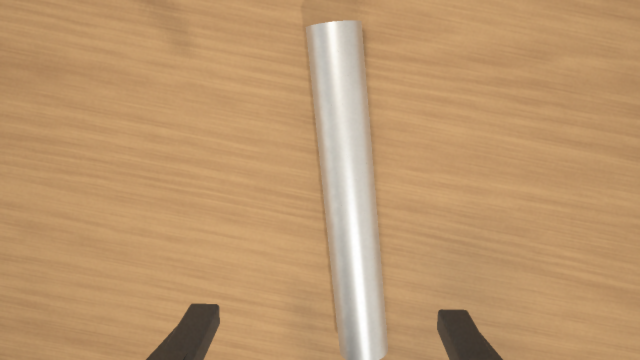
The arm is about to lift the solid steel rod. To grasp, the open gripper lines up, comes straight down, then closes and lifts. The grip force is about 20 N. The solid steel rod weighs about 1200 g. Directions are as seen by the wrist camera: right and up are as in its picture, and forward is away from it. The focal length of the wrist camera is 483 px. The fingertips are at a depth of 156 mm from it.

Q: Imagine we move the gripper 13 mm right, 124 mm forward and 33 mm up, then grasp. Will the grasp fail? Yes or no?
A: Yes

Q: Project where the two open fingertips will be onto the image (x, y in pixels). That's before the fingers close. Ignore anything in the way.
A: (286, 198) and (407, 200)

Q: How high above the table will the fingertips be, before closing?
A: 24 mm
